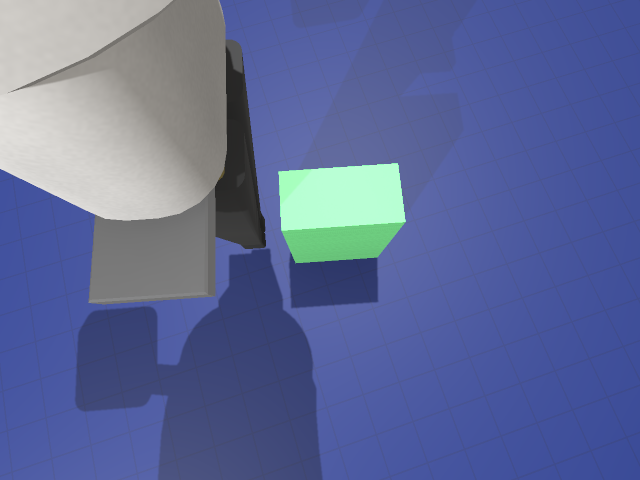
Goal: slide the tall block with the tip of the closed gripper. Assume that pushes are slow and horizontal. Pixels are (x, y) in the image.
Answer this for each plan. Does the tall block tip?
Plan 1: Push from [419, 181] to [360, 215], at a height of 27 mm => No
